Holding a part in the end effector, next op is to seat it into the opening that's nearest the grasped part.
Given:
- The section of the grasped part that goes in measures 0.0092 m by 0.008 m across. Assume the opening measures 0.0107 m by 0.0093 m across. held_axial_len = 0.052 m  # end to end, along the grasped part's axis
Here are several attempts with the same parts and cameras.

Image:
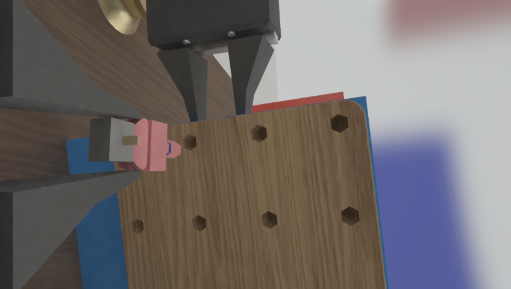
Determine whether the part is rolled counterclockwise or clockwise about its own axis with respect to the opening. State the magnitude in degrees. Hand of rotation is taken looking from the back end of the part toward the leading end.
Clockwise, 5.0°
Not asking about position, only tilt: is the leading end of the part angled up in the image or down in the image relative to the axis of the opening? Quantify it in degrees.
Down, 7.3°
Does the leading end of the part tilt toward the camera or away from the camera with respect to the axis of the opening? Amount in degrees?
Toward, 2.9°
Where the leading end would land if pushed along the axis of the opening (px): (195, 148)

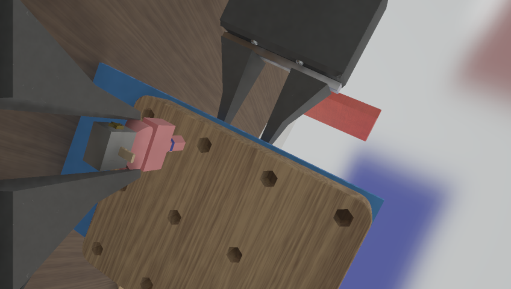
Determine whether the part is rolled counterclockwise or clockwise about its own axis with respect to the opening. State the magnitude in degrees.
Counterclockwise, 1.1°
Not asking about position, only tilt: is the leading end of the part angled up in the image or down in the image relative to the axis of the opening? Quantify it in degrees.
Up, 1.0°
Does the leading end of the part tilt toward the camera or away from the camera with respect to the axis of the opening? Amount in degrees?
Toward, 5.7°
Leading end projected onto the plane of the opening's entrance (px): (199, 143)

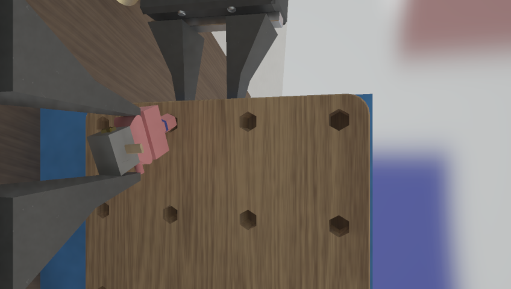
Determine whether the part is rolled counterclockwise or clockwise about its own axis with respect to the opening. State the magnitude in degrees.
Counterclockwise, 3.5°
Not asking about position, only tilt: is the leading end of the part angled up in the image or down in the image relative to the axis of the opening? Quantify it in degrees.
Up, 19.5°
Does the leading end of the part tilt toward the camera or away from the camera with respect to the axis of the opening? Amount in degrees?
Away, 2.9°
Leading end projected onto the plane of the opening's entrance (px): (172, 121)

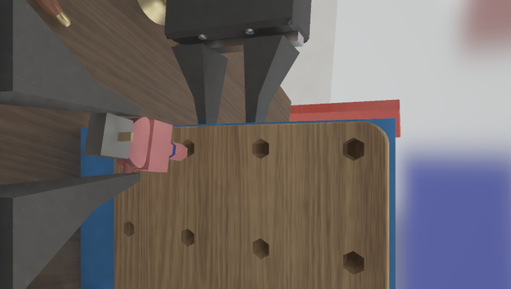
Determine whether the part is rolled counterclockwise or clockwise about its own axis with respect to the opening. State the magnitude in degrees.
Counterclockwise, 0.1°
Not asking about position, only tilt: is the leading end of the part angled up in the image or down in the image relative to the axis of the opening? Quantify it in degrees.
Down, 9.9°
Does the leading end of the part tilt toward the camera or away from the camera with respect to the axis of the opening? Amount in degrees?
Toward, 3.1°
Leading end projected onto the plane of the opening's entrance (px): (190, 152)

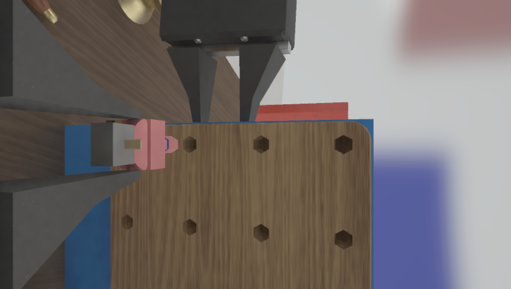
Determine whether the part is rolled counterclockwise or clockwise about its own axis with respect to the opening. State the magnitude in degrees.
0.0°
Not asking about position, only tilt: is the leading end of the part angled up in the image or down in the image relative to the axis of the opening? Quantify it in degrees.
0.0°
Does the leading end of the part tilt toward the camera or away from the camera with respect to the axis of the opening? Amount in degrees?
0.0°
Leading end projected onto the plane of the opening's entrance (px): (189, 144)

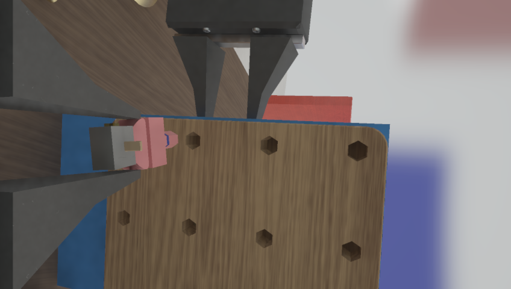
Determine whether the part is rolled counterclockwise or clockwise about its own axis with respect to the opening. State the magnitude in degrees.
Counterclockwise, 5.4°
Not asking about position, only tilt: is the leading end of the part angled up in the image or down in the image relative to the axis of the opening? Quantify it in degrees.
Up, 4.0°
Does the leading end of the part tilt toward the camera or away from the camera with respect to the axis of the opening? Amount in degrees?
Toward, 0.1°
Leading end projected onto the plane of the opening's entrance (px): (181, 139)
